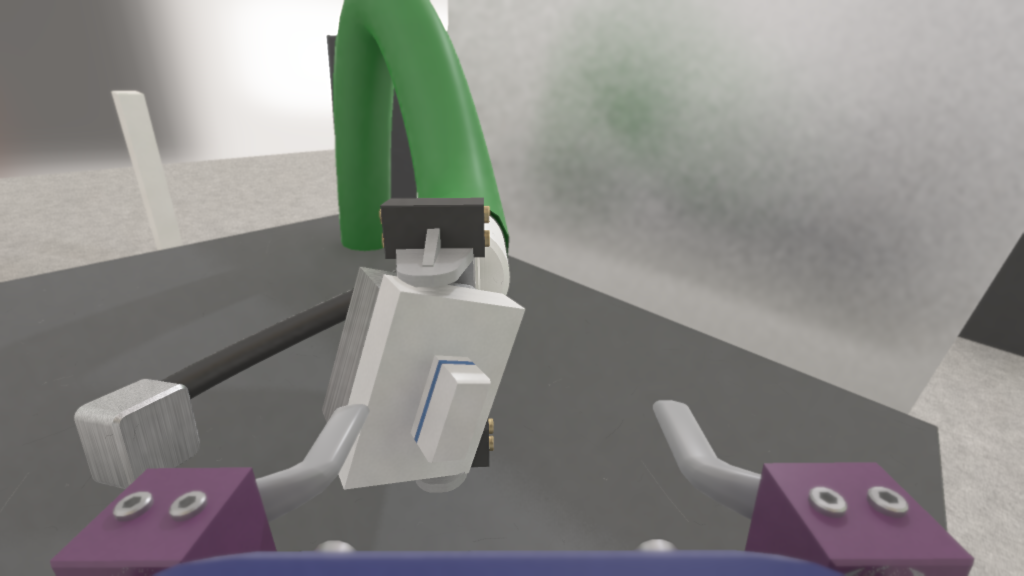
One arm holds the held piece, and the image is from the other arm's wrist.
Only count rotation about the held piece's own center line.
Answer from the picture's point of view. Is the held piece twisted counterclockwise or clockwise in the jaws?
clockwise
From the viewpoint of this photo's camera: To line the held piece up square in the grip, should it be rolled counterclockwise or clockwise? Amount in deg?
19° counterclockwise
